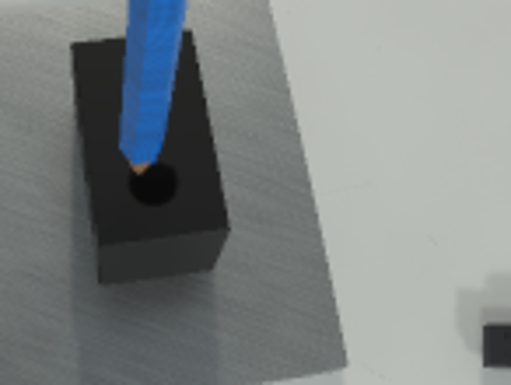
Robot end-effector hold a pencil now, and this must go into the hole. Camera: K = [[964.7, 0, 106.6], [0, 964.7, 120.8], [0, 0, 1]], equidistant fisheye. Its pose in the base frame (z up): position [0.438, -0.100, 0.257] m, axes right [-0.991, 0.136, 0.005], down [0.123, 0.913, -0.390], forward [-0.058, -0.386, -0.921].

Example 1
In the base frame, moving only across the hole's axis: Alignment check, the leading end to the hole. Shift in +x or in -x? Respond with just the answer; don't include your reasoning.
-x
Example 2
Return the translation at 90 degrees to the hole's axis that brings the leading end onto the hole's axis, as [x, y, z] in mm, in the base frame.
[-4.3, -1.4, 0.0]
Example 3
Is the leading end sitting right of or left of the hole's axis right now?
Left
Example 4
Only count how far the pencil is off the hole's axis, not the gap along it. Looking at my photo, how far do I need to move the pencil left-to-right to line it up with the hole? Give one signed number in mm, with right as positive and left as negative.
+3.8 mm
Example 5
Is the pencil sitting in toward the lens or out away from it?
in
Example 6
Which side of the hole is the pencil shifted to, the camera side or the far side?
The camera side, 2.5 mm.
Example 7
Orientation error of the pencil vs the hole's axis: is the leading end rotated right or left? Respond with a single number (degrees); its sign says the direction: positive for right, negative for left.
-0.3
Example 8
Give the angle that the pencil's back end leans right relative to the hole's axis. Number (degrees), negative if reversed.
+0.3
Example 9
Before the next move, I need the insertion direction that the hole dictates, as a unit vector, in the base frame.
[0.00, 0.00, -1.00]
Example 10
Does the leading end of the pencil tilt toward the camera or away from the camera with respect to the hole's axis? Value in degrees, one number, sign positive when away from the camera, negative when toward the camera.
+0.6
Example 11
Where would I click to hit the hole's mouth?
(153, 181)
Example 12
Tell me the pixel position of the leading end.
(137, 173)
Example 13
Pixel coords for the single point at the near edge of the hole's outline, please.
(150, 204)
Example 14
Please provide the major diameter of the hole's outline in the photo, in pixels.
47 px
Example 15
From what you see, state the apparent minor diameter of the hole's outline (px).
44 px
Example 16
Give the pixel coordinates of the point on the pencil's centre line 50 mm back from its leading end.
(149, 78)
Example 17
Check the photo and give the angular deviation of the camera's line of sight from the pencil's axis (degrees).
19.3°
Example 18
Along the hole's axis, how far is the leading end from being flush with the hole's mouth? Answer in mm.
11.1 mm
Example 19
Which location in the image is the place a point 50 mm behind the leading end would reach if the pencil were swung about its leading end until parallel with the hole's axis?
(148, 75)
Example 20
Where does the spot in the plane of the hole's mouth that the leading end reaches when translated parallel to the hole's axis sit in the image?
(136, 190)
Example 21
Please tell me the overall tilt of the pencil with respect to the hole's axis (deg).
0.7°
